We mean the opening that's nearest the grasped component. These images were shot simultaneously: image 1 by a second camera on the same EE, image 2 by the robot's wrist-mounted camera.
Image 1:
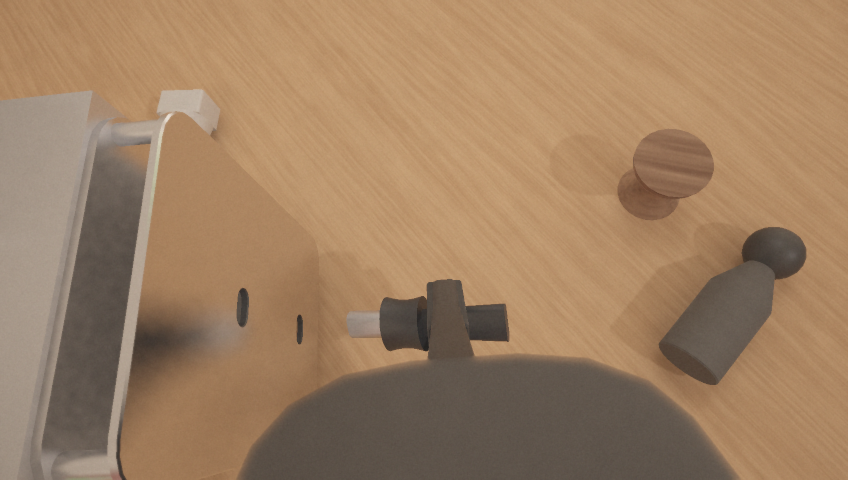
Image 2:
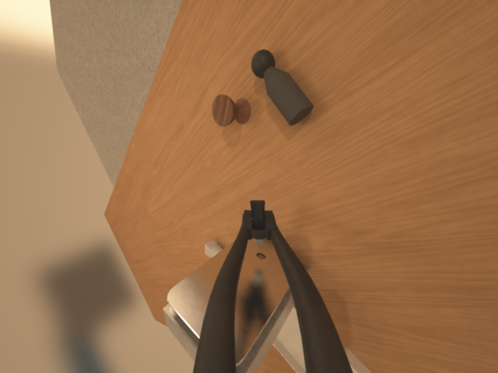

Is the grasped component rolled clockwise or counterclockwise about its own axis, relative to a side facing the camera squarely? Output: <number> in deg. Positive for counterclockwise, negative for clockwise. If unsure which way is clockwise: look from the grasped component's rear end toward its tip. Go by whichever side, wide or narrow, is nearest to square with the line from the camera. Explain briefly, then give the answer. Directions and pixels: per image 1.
Across its tip, its midline runs from x=348, y=312 to x=353, y=336
Square to the camera, that would run from x=351, y=311 to x=351, y=337
So it's rolled about 25° counterclockwise
Final answer: +25

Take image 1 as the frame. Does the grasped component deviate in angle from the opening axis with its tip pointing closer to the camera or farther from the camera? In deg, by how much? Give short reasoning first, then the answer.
If it were straight, the grasped component would be seen about 76° from end-on
It's seen about 62° from end-on
Its rear end leans 76 - 62 = 14° closer to the camera, so its tip points farther from the camera
Final answer: 14 degrees farther

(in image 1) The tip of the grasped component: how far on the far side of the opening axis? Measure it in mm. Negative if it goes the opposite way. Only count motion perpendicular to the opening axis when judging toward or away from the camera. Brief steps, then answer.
Image 1: tip at x=351, y=324, opening at x=299, y=329
Image 2: tip at x=259, y=242, opening at x=261, y=256
Let g be the gap along the axis, d the offset away from image 1's camera, and s the offset downward in image 1
s ≈ -0.5 mm
In image 1 it looks 16.8 mm out along the axis: 0.94 g + 0.33 d = 16.8
In image 2 it looks -1.7 mm across the axis (right is positive): 0.41 d + 0.91 s = -1.7
Solving: g = 18.9 mm, d = -3.0 mm
Final answer: -3.0

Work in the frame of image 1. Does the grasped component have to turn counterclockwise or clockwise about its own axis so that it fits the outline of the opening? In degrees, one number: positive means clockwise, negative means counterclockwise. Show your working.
Across its tip, its midline runs from x=348, y=312 to x=353, y=336
Matched to the opening, that would run from x=352, y=311 to x=350, y=337
So it's rolled about 32° counterclockwise
Final answer: +32

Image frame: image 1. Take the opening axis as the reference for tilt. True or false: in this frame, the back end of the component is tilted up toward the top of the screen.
False

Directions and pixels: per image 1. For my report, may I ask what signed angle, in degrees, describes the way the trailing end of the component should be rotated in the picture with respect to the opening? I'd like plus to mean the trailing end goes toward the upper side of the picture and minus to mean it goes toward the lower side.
+3°
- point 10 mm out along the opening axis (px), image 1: x=328, y=327
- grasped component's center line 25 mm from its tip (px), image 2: x=258, y=225
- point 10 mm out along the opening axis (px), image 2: x=261, y=248
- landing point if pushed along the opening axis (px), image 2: x=259, y=257
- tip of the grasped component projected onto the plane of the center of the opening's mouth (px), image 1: x=296, y=328

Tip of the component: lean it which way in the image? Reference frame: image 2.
Left

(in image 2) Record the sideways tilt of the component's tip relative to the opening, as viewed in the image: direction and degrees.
Right, 3°
